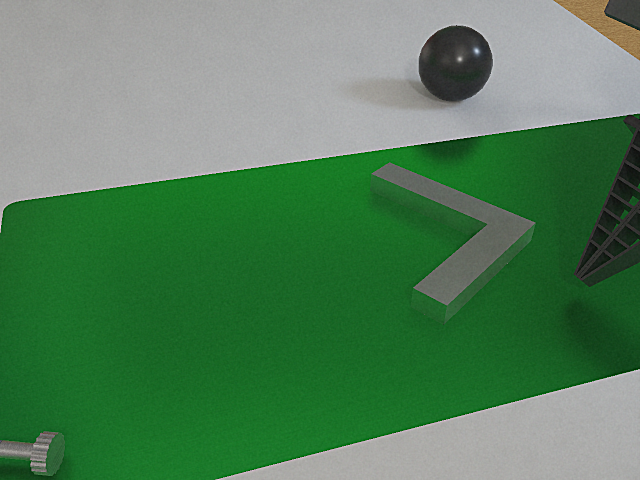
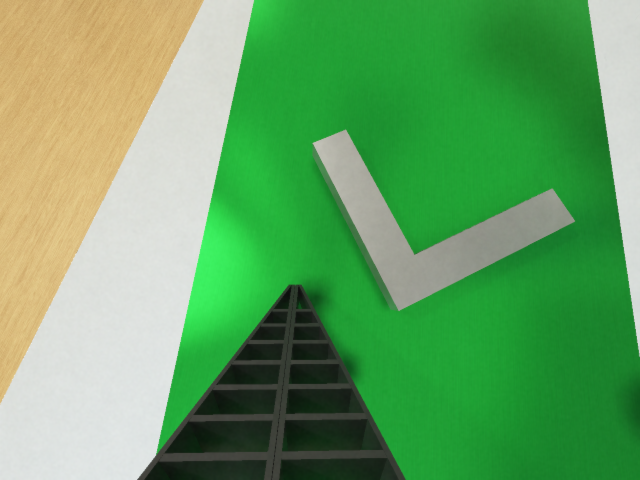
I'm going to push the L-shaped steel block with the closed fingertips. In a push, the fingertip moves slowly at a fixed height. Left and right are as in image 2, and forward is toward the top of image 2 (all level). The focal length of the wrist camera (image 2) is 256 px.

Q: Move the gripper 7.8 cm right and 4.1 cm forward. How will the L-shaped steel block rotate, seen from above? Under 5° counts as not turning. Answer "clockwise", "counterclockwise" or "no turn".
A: no turn

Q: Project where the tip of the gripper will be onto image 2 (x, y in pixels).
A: [423, 225]

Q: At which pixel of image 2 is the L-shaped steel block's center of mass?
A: [423, 228]

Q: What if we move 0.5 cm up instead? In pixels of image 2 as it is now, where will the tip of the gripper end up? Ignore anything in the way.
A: [294, 292]

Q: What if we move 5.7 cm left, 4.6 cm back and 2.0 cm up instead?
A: [163, 396]

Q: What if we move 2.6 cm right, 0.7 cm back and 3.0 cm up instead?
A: [348, 306]

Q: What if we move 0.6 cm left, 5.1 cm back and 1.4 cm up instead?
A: [278, 399]

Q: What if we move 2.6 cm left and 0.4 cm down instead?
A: [252, 292]

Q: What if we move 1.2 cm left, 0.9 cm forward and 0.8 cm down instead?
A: [276, 277]
